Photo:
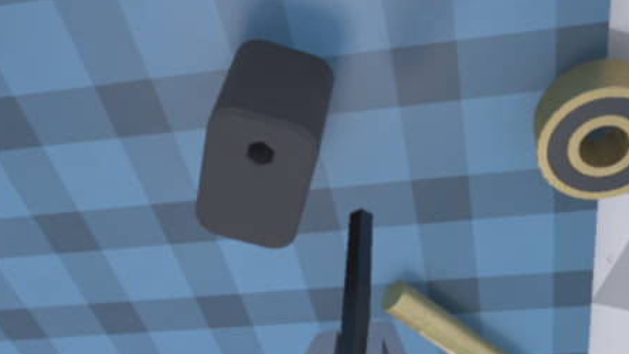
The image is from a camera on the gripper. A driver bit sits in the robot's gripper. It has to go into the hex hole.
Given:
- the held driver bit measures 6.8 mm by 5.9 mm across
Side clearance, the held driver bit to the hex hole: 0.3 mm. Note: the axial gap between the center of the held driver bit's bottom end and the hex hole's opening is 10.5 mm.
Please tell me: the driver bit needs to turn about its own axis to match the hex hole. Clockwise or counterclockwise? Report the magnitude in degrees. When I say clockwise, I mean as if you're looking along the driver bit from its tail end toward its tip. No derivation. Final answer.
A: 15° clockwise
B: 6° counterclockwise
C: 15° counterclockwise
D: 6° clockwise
A

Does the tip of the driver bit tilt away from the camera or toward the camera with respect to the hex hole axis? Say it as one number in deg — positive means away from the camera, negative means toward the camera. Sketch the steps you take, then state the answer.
If it were straight, the driver bit would be seen about 40° from end-on
It's seen about 30° from end-on
Its tail end leans 40 - 30 = 10° toward the camera, so its tip points away from the camera
=> 10

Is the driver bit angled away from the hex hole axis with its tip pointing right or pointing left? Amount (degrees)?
Left, 1°

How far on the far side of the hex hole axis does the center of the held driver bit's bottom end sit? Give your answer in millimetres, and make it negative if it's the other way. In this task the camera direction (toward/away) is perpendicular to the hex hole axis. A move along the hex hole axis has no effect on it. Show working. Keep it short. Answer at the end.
Tip at (361, 219), hex hole at (260, 154)
Gap along the axis ≈ 10.5 mm
Pushed straight in, it lands at (364, 193)
Its miss has a component of 14.0 px away from the camera
Scale that way ≈ 3.16 px/mm
Offset = 14.0 / 3.16 = 4.4 mm
=> 4.4
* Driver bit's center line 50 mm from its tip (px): (354, 345)
